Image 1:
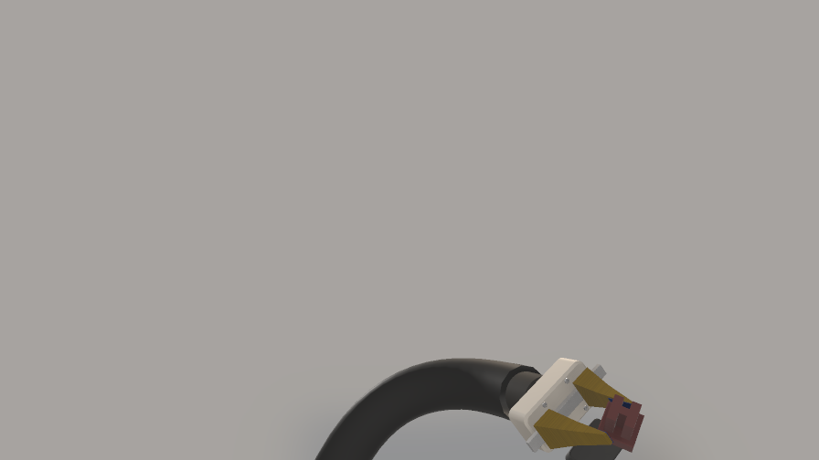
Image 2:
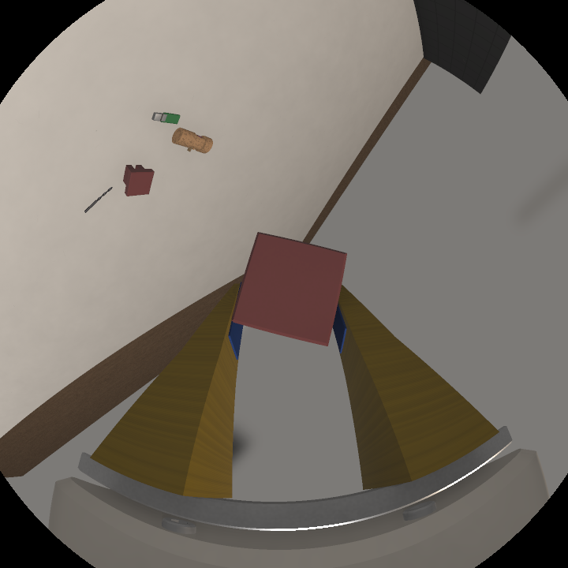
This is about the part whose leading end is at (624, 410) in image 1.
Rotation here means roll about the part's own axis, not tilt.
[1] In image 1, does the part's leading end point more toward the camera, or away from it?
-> Toward
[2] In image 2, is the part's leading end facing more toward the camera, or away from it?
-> Away
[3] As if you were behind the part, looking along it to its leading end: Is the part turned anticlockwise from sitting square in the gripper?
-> No
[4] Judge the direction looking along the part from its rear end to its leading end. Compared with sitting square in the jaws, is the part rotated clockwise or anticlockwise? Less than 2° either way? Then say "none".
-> Clockwise
